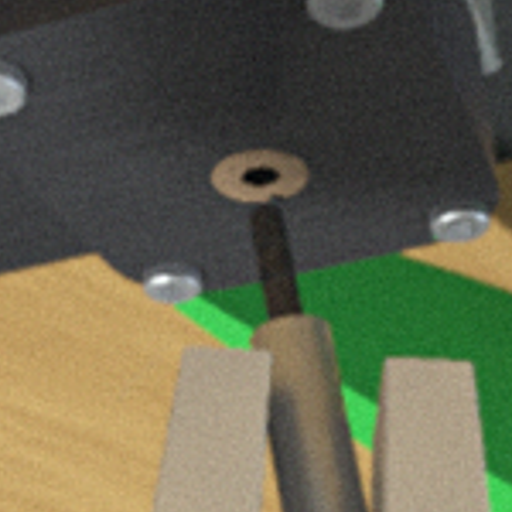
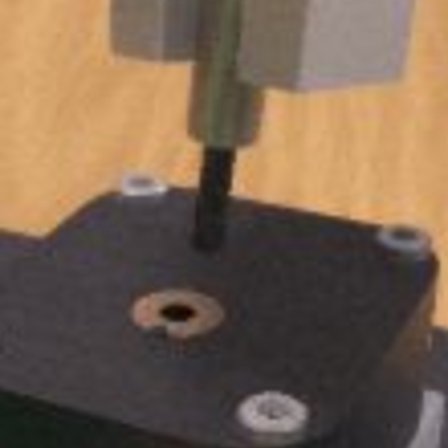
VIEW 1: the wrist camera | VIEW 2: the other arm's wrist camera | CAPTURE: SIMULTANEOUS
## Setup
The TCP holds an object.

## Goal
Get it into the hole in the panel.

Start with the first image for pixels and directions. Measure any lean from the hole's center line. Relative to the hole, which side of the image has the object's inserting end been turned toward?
Left
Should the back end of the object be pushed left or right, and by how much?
Left, 7.2°
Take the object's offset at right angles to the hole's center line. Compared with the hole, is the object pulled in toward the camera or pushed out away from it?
Pulled in
